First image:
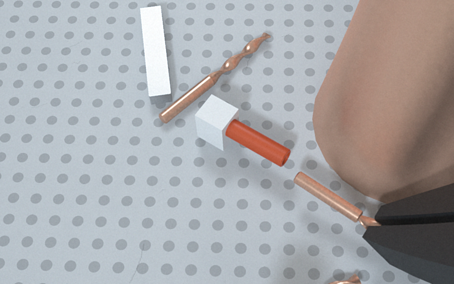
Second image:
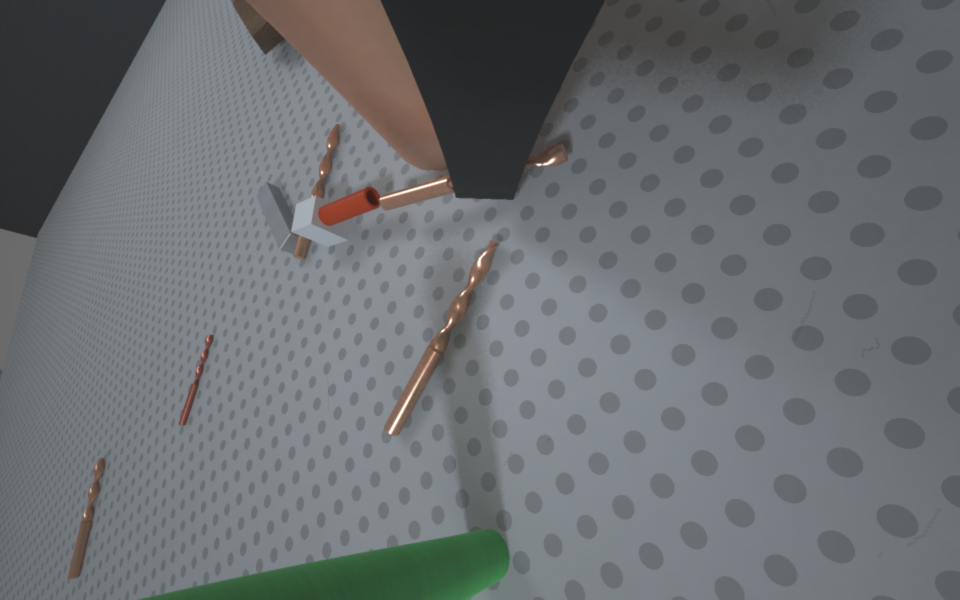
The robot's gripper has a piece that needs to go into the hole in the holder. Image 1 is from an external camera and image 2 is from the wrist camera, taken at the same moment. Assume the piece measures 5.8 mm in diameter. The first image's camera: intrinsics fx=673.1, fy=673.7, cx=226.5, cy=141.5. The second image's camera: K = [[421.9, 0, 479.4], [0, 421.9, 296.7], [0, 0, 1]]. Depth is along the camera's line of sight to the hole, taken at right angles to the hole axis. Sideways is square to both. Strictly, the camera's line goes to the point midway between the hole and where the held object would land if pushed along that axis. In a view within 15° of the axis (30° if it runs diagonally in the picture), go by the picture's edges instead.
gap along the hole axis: 8.5 mm
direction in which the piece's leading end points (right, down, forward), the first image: [-0.80, -0.53, 0.27]
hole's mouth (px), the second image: x=372, y=197
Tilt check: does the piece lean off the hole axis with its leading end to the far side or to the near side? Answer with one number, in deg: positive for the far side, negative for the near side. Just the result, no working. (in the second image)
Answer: -1
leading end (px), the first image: x=296, y=176
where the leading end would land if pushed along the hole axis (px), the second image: x=368, y=208
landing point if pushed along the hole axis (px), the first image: x=279, y=166
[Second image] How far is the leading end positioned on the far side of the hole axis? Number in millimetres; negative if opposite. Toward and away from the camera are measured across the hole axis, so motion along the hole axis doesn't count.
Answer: -4.5
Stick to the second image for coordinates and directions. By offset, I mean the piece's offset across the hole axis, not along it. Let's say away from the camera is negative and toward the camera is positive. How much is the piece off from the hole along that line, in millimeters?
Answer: +4.5 mm
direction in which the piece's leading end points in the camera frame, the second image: [-0.84, 0.08, 0.53]
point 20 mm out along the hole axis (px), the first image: x=326, y=181
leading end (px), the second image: x=384, y=203
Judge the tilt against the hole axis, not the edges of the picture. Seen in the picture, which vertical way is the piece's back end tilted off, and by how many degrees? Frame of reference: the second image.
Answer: Down, 4°
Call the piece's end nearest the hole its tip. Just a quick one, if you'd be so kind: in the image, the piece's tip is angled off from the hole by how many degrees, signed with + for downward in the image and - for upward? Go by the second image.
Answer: -4°
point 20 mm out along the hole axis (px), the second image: x=410, y=182
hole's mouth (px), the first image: x=286, y=158
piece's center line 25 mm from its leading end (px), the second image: x=437, y=188
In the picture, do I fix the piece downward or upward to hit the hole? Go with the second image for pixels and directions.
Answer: Fix it upward in the picture.
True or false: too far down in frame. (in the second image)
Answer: True
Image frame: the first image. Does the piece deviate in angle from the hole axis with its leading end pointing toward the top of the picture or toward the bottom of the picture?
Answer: up
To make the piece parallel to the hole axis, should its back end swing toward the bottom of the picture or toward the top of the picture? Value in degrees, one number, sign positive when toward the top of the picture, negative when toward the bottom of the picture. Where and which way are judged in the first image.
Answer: 3
